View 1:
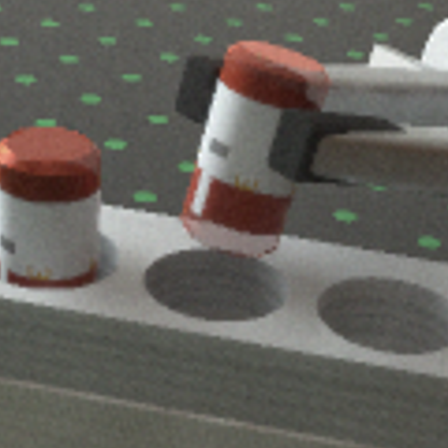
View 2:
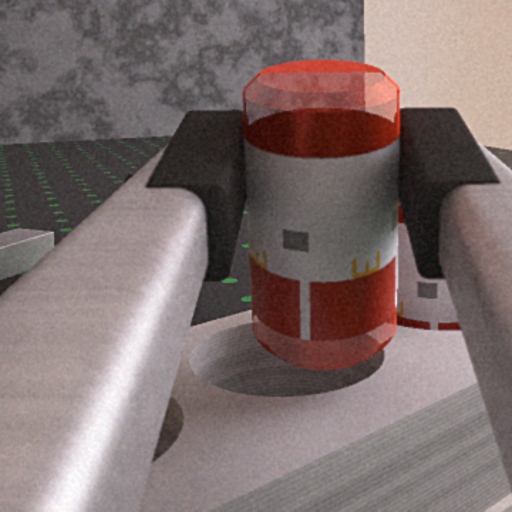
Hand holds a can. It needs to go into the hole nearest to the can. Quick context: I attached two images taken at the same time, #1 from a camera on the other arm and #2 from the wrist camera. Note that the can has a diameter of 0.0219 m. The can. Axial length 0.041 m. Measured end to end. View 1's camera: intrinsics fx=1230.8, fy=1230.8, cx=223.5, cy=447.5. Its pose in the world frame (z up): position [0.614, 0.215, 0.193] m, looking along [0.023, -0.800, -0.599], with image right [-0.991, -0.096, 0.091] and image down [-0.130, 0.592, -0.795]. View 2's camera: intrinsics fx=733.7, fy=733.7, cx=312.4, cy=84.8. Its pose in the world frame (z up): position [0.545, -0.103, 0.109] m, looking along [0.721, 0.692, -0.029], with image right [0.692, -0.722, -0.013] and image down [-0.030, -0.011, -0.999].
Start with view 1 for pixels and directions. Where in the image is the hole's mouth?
(216, 283)

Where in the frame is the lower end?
(226, 240)

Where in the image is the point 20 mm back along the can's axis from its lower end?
(253, 153)

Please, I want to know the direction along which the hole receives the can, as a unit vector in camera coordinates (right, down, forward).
[-0.09, 0.80, 0.60]

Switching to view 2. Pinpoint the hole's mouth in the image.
(287, 352)

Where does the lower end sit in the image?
(324, 332)

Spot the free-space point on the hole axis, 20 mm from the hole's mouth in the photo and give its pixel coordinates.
(285, 230)

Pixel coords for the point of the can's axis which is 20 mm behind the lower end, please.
(322, 212)

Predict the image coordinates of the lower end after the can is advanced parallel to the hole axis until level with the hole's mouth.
(324, 369)

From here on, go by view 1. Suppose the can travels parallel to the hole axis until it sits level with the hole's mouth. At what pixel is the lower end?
(224, 264)

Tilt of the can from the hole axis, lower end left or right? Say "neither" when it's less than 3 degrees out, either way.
left

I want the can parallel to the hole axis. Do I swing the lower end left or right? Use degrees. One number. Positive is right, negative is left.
10

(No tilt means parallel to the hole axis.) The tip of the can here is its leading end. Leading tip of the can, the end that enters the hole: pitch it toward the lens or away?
Away

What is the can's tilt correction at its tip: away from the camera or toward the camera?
The tip needs 9° away from the camera.

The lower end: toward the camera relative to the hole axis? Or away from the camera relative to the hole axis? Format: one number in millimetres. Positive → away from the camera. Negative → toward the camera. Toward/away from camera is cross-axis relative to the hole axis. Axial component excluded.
9.0

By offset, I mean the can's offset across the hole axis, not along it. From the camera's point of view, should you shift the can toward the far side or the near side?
The near side

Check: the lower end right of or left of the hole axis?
right

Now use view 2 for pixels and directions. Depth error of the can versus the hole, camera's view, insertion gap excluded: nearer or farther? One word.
nearer

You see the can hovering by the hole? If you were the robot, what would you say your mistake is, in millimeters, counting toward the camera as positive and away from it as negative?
+6.9 mm

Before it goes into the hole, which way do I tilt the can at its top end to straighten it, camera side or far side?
Far side

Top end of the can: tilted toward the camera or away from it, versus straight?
Toward
